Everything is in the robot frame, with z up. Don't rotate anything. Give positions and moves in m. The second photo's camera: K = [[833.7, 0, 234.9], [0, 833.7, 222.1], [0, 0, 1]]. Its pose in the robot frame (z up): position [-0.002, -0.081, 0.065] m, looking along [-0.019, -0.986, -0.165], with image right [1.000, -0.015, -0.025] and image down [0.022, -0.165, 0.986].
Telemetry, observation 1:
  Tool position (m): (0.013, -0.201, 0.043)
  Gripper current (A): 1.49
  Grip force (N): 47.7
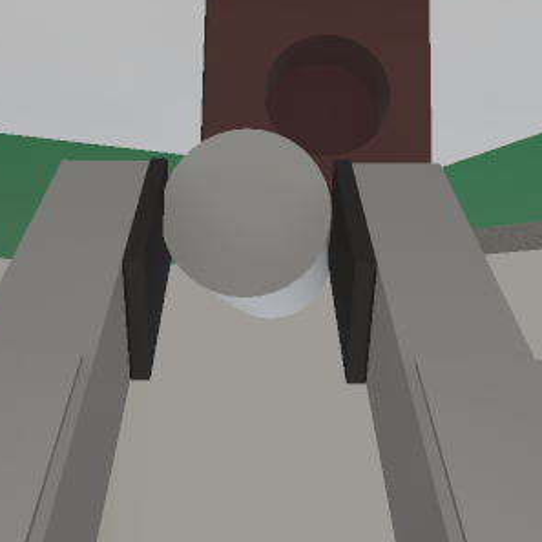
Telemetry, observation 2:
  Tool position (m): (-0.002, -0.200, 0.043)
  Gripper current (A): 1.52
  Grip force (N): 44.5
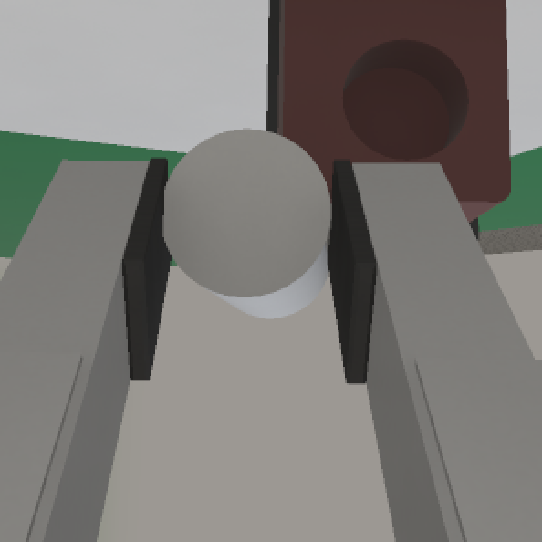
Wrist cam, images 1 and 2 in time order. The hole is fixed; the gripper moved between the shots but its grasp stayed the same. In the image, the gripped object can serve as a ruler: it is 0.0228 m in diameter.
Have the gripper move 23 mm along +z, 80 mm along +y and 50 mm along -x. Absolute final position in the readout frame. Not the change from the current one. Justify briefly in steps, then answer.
Now at (-0.002, -0.200, 0.043)
Move by (-0.050, 0.080, 0.023)
x: -0.002 - 0.050 = -0.052
y: -0.200 + 0.080 = -0.120
z: 0.043 + 0.023 = 0.066
Answer: (-0.052, -0.120, 0.066)
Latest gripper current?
1.52 A
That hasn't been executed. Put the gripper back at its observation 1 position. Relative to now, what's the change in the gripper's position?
(0.015, -0.001, 0.000)
